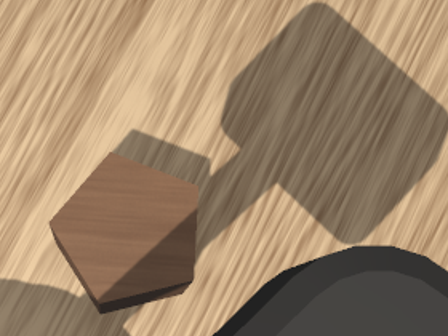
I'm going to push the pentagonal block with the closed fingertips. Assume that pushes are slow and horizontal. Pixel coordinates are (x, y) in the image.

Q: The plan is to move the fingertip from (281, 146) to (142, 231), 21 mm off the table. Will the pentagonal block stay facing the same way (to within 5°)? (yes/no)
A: yes
